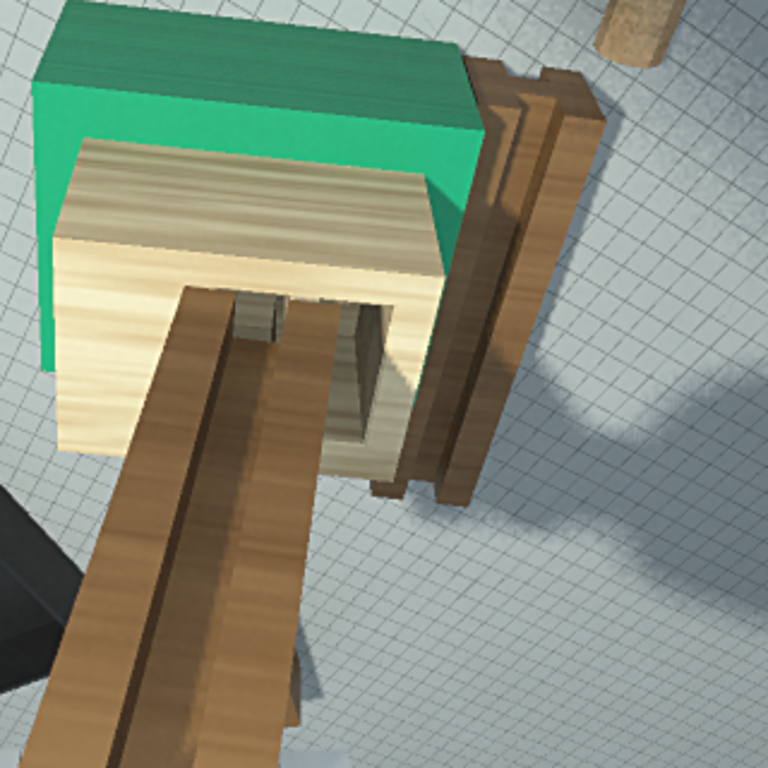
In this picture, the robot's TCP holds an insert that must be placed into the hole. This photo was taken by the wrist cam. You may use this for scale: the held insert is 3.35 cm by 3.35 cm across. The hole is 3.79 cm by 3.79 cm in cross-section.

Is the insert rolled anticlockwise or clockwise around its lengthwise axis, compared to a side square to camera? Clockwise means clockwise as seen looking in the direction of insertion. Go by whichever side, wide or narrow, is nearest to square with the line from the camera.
anticlockwise
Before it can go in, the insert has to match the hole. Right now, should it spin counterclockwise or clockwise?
clockwise
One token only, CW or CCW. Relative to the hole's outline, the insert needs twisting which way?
CW
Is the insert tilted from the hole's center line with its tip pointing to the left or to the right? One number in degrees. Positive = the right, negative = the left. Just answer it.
6.3
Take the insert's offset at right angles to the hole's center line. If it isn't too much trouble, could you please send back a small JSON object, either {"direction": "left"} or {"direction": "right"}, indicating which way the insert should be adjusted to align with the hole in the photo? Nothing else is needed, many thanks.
{"direction": "right"}
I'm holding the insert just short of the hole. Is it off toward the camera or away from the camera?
It's off toward the camera.
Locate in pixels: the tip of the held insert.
[256, 361]
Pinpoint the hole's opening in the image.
[295, 372]
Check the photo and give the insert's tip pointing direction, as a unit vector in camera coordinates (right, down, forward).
[0.13, -0.68, 0.73]
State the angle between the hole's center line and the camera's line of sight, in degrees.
34.9
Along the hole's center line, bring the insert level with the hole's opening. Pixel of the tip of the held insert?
[256, 356]
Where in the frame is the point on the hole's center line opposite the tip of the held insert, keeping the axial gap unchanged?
[295, 377]
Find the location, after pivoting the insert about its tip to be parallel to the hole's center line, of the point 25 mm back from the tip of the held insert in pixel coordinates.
[254, 431]
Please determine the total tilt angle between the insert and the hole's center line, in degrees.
6.4
